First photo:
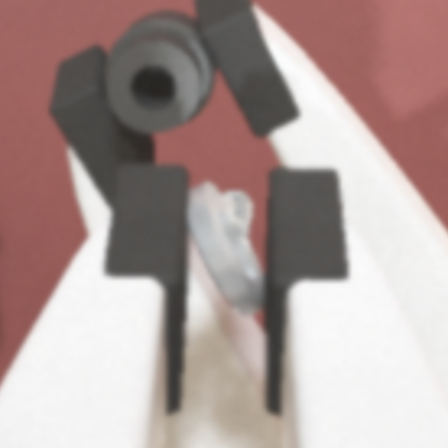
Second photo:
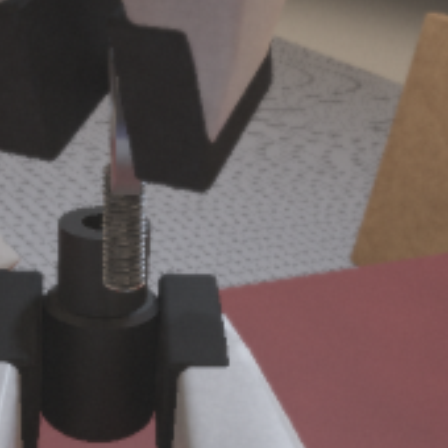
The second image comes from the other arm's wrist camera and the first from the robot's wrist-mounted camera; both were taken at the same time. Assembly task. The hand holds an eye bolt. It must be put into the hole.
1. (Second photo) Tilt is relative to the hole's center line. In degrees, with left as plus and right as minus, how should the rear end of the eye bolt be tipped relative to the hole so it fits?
-2°
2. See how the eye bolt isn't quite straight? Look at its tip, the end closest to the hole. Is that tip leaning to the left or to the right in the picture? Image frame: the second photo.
Right
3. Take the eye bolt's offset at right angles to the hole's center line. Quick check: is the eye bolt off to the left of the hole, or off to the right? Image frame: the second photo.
It's off to the right.
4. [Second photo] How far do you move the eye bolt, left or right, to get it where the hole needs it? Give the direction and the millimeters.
2 mm left
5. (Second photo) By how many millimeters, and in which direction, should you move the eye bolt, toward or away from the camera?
16 mm away from the camera
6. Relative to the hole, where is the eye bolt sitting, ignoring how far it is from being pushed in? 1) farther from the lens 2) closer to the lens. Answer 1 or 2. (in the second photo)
2
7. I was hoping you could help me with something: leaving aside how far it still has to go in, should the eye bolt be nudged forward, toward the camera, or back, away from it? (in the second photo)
back
